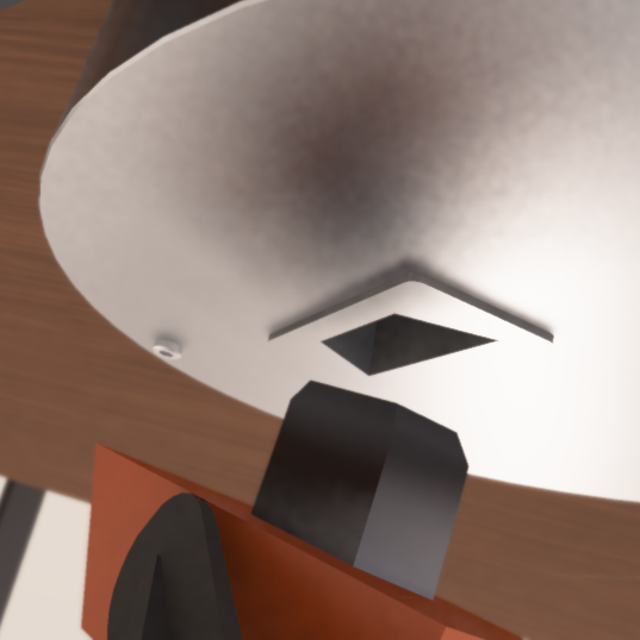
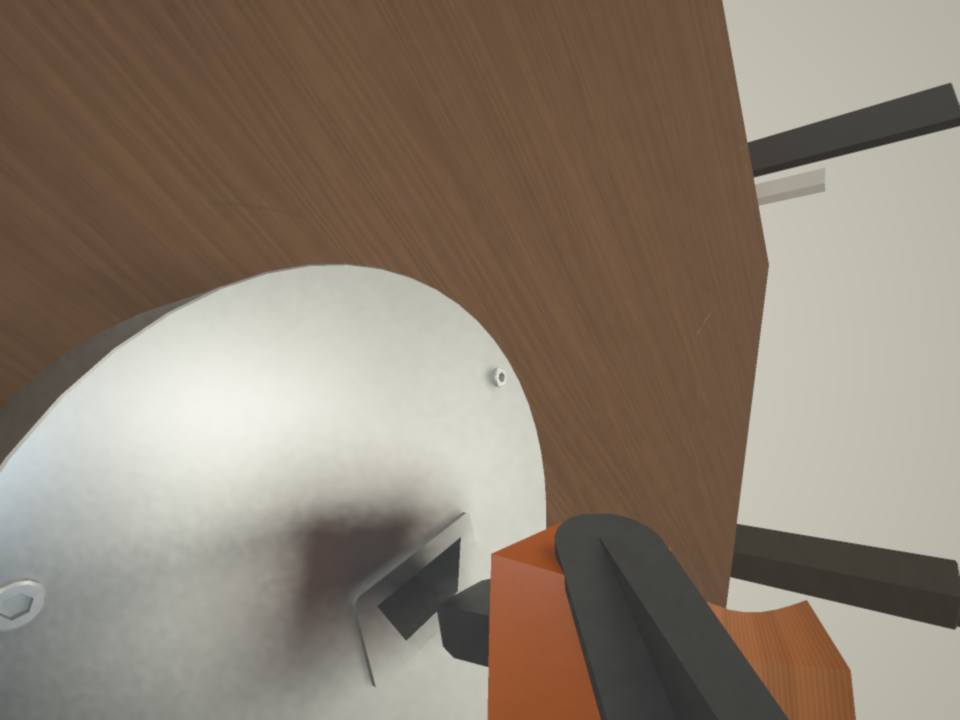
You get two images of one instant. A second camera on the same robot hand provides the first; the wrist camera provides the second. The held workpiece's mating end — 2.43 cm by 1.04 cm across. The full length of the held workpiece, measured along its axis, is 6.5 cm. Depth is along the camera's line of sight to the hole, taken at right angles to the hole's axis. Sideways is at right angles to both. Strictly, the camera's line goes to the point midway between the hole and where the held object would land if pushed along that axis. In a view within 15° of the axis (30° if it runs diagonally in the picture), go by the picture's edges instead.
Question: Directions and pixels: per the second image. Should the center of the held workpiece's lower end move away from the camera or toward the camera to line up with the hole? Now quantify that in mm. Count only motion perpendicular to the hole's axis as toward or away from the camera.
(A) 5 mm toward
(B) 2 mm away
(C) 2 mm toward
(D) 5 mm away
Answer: C
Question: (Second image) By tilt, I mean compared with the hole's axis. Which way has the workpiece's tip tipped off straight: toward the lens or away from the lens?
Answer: Toward the lens, by 10°.
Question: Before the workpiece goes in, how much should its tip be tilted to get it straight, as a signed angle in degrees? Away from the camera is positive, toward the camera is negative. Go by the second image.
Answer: +10°
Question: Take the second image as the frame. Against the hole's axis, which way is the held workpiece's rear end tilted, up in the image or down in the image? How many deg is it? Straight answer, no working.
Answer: 8° up
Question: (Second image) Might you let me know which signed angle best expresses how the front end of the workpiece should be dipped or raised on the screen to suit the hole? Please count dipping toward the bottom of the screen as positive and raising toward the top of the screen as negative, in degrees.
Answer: -8°
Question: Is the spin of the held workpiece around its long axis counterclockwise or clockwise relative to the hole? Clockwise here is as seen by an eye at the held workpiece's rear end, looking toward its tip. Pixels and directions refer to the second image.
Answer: clockwise
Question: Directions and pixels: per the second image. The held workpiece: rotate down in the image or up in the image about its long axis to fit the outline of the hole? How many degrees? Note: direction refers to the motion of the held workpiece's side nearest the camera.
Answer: 24° down
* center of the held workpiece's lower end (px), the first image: (369, 401)
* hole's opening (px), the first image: (391, 344)
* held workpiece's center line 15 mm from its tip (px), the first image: (333, 513)
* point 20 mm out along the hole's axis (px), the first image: (371, 490)
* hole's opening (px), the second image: (428, 591)
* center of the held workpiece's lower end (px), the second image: (459, 613)
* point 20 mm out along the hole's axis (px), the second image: (498, 619)
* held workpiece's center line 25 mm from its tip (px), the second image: (574, 637)
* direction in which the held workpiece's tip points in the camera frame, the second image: [-0.89, 0.06, 0.44]
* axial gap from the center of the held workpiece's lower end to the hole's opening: 9 mm
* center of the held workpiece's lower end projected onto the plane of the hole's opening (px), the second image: (429, 600)
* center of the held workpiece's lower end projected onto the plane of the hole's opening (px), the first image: (378, 338)
